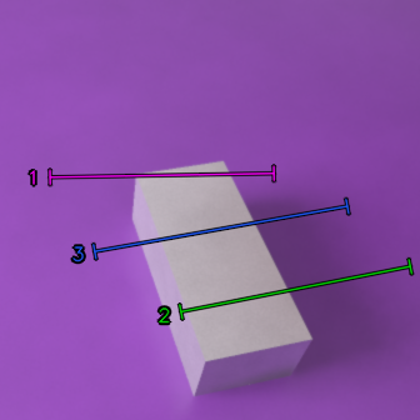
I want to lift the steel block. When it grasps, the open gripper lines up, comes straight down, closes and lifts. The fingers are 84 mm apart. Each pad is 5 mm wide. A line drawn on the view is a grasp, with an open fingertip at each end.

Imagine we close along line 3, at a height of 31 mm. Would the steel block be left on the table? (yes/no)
yes
